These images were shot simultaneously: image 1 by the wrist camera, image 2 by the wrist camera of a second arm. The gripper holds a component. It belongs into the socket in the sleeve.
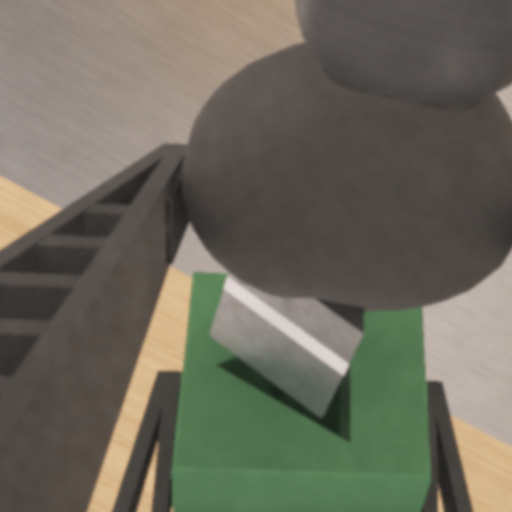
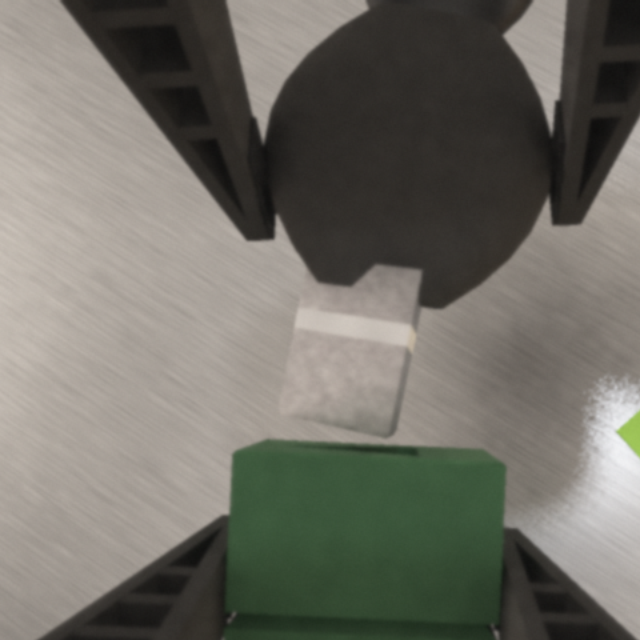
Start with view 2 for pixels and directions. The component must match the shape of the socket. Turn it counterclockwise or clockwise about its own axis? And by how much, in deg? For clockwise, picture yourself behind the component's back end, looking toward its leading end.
3° counterclockwise
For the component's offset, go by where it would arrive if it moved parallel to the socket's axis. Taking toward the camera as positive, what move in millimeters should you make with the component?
1.1 mm
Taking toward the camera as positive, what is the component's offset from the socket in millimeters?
-1.1 mm
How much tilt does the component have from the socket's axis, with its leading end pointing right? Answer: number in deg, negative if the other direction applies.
-9
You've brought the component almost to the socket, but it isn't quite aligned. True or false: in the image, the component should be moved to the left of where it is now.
False
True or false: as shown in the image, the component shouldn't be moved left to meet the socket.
True
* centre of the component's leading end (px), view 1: x=286, y=350
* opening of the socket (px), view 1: x=305, y=368
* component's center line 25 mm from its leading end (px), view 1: x=336, y=230
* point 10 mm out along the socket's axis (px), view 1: x=311, y=324
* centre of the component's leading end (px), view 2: x=353, y=429
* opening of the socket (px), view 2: x=372, y=449
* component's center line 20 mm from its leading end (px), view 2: x=386, y=265
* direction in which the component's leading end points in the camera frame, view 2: [-0.20, 0.98, 0.00]
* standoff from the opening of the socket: 2.2 mm
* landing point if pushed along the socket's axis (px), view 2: x=352, y=448
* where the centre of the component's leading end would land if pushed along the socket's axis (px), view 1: x=285, y=360
